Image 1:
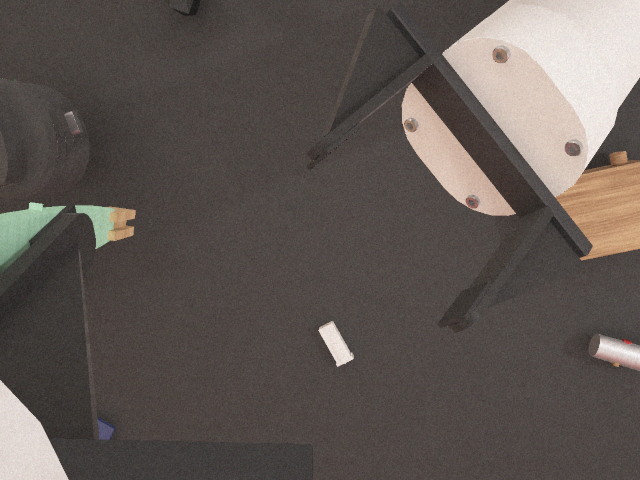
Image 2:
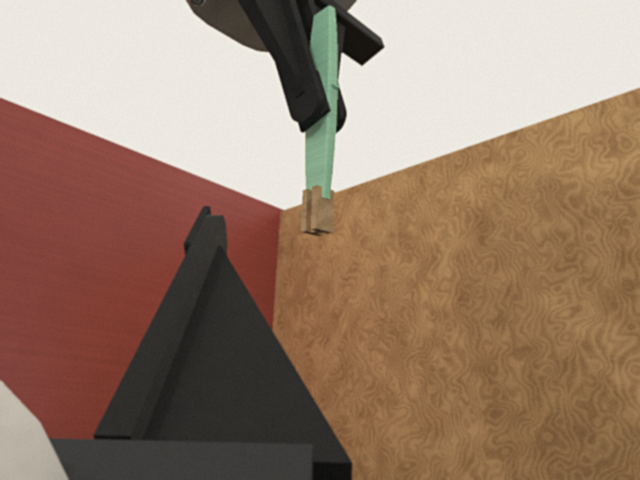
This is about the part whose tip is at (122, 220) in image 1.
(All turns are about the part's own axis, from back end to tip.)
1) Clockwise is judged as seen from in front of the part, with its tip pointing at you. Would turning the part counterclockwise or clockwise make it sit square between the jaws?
clockwise
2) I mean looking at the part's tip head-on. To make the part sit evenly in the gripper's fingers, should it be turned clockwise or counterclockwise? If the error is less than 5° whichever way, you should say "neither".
clockwise
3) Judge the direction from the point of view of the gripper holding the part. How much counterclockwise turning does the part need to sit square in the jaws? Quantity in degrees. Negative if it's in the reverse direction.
7
